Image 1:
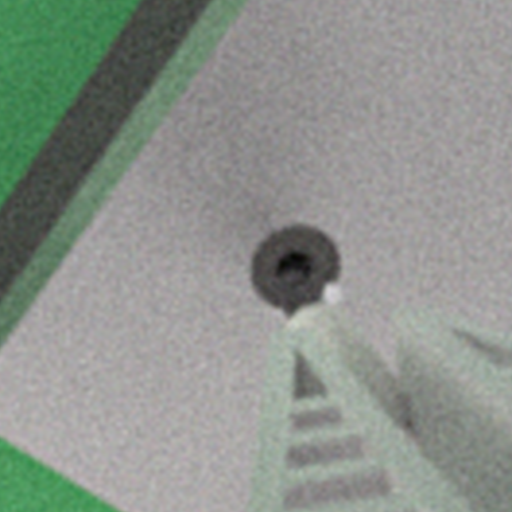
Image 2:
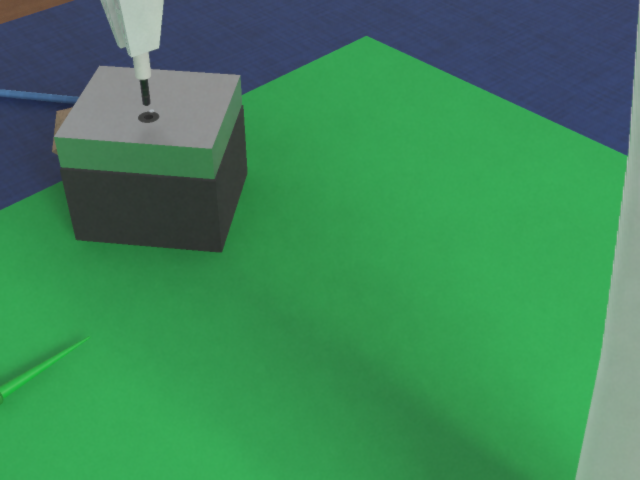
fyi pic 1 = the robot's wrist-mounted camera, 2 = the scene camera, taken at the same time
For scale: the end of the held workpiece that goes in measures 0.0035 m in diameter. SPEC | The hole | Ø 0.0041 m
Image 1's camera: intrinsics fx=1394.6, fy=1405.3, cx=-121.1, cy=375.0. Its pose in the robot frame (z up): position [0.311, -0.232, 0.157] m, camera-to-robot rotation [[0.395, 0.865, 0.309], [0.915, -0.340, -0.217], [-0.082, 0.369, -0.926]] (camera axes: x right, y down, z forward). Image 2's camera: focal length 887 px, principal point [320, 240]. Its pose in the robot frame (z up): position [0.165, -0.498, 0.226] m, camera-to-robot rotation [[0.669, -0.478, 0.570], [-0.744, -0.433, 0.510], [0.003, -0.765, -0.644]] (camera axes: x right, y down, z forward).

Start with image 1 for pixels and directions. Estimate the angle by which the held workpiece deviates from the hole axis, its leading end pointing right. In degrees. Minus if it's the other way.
-1

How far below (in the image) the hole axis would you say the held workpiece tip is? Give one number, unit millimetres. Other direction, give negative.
0

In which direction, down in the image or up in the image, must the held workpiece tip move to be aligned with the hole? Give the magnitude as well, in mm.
0 mm
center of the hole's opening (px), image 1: [295, 268]
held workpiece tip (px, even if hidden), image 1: [290, 286]
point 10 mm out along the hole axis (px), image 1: [315, 299]
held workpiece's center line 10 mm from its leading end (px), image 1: [312, 322]
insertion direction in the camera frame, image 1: [0.08, -0.37, 0.93]
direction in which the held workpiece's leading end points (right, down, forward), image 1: [0.07, -0.39, 0.92]
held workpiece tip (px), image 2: [146, 104]
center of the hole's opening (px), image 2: [148, 117]
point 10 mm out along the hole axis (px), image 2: [145, 97]
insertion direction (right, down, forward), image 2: [0.00, 0.76, 0.64]
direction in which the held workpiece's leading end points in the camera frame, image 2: [-0.02, 0.77, 0.63]
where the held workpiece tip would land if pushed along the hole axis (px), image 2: [148, 119]
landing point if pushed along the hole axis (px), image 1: [276, 263]

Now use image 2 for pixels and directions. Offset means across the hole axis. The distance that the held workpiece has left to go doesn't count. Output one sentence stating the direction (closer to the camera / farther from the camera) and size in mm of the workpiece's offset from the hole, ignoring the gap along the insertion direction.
The workpiece is 2 mm closer to the camera.

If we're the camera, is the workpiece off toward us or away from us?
toward us
